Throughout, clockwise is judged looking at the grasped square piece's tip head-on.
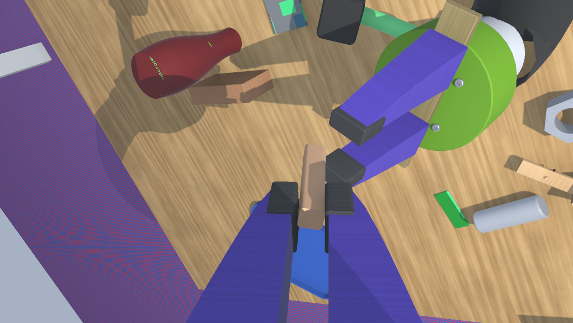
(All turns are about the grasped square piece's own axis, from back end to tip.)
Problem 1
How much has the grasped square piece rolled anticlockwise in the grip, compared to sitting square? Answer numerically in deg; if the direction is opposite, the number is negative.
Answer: +10
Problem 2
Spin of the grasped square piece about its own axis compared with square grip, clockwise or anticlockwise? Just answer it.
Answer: Anticlockwise
